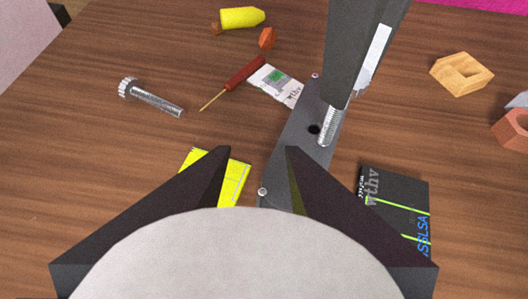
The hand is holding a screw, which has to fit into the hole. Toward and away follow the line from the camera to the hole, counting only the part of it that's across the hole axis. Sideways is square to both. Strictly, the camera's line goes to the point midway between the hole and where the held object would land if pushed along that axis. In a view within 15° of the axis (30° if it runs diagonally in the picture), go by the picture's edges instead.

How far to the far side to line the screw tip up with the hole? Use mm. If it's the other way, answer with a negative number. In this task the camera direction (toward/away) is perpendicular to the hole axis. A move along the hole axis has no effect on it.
12
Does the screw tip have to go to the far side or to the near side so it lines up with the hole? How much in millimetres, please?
12 mm to the far side
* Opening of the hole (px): (314, 127)
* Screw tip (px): (323, 141)
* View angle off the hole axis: 40°
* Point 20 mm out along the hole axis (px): (320, 110)
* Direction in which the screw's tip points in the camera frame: [-0.04, 0.54, 0.84]
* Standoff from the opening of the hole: 2 mm
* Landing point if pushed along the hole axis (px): (323, 143)
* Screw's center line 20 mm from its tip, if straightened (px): (330, 124)
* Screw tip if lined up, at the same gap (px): (315, 125)
